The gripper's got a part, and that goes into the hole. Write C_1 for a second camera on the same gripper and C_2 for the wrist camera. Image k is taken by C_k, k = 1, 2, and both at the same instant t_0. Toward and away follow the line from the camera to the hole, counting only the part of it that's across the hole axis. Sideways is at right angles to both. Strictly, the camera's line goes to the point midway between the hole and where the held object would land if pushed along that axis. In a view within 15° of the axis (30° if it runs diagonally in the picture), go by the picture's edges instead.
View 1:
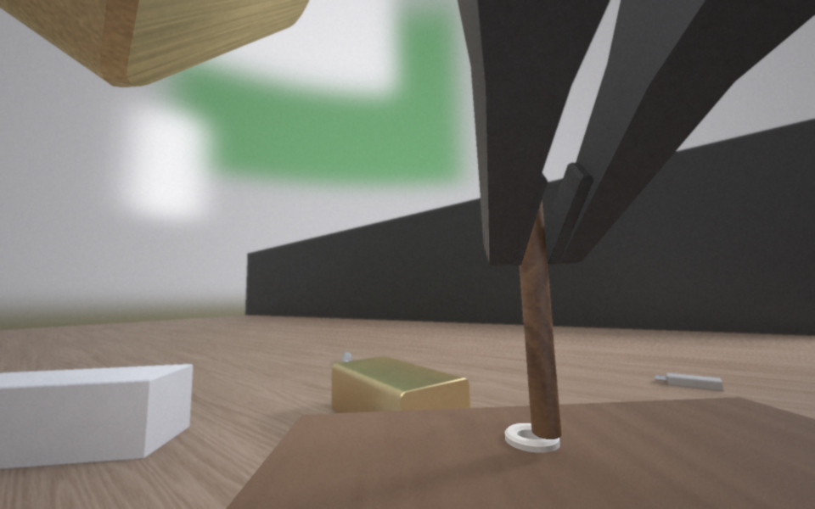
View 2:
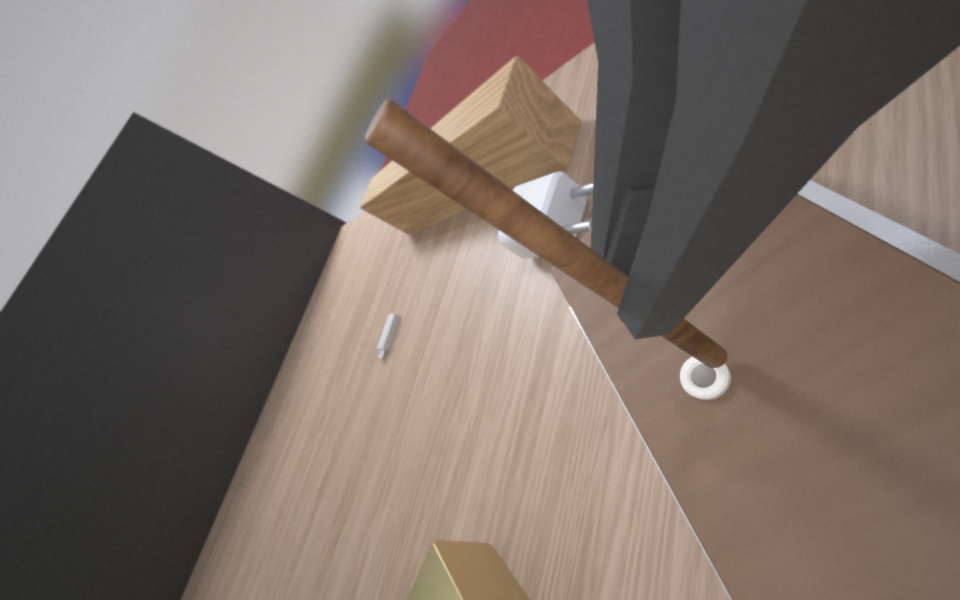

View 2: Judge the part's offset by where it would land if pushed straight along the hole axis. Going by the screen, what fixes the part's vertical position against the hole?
Bring it lower
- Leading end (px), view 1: (546, 434)
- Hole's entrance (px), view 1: (531, 432)
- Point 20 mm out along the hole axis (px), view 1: (521, 303)
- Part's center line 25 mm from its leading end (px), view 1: (533, 263)
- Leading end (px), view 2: (714, 356)
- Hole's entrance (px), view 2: (702, 375)
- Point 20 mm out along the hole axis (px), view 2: (640, 337)
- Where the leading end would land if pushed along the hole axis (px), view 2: (717, 359)
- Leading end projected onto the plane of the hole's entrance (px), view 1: (547, 442)

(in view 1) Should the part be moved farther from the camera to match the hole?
Yes
